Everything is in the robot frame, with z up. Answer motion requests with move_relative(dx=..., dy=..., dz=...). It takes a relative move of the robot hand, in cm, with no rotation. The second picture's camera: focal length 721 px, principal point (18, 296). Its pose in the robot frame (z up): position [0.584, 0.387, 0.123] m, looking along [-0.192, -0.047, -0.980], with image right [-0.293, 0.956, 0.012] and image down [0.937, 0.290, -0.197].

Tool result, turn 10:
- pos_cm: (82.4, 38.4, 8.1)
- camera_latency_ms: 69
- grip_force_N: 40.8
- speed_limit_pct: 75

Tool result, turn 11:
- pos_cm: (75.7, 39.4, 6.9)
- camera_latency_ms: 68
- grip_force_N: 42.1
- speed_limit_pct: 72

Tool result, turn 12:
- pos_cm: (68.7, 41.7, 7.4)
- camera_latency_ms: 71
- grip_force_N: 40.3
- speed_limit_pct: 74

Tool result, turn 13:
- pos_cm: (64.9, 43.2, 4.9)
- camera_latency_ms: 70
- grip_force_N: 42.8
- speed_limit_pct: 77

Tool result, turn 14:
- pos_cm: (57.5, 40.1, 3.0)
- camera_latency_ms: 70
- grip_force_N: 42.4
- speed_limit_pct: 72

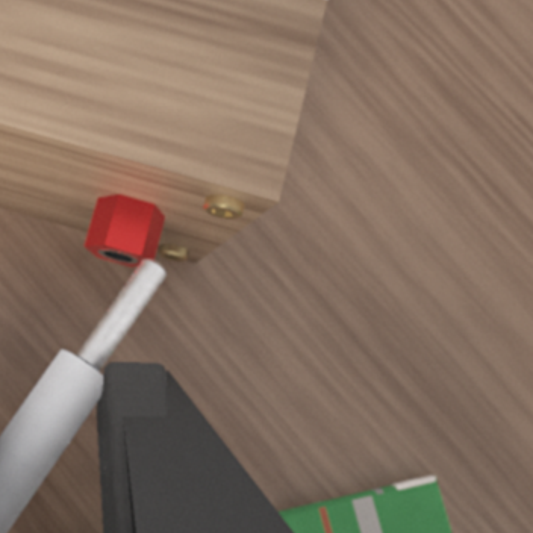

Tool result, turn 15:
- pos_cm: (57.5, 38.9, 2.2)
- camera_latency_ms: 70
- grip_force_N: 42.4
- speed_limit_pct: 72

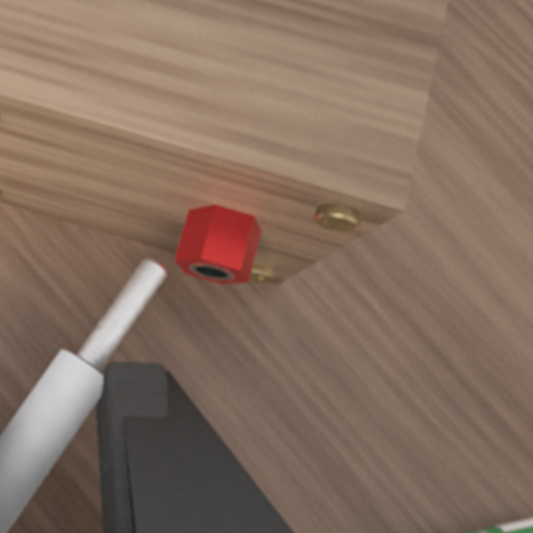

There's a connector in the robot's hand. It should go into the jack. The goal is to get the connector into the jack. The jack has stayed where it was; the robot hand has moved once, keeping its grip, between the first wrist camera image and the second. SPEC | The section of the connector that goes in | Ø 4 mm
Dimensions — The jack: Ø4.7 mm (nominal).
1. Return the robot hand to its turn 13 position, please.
move_relative(dx=7.4, dy=4.3, dz=2.7)
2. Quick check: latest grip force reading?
42.4 N
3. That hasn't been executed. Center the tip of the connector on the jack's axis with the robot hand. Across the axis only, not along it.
move_relative(dx=0.0, dy=0.8, dz=-0.1)
